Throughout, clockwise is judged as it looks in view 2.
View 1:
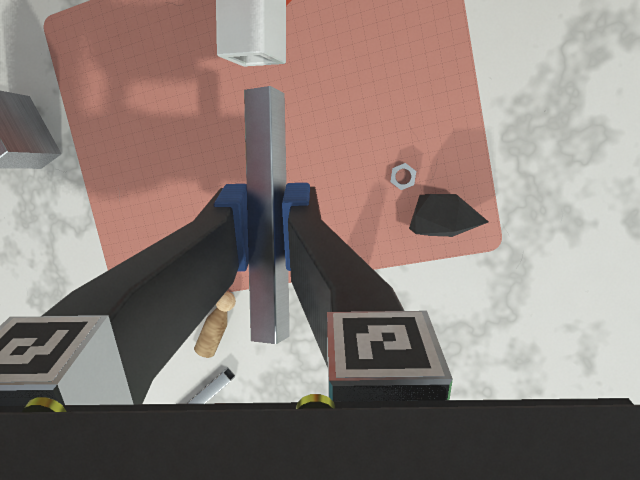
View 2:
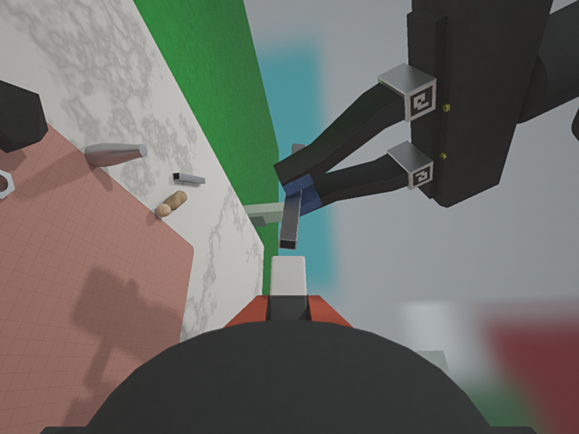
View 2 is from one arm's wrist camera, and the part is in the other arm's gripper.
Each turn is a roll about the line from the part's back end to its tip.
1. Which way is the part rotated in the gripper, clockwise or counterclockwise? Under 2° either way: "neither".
Clockwise
